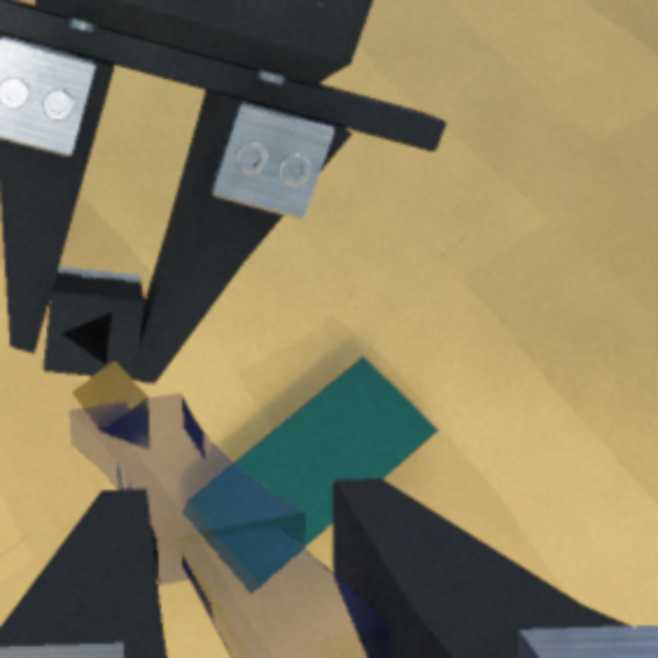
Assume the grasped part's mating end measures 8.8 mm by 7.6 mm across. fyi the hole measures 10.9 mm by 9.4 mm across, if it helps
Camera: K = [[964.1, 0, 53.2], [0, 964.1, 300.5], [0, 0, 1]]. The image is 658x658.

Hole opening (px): [93, 337]
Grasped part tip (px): [100, 386]
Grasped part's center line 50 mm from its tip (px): [220, 532]
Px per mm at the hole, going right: 5.3
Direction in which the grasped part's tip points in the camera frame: [-0.24, -0.26, 0.94]
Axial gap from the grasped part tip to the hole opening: 25.0 mm
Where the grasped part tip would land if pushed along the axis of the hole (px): [99, 342]

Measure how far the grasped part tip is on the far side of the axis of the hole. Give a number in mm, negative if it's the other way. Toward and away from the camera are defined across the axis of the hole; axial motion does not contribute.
1.0

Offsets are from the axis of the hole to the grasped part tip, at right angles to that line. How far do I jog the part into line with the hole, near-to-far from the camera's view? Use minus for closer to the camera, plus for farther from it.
-1.0 mm

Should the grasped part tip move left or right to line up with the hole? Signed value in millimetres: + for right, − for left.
-1.3

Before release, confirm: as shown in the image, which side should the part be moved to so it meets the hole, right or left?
Left

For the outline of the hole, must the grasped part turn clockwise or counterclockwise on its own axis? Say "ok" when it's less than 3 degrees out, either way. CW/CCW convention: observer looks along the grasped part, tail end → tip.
Clockwise

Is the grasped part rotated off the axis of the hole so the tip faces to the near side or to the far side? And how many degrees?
Near side, 1 degree
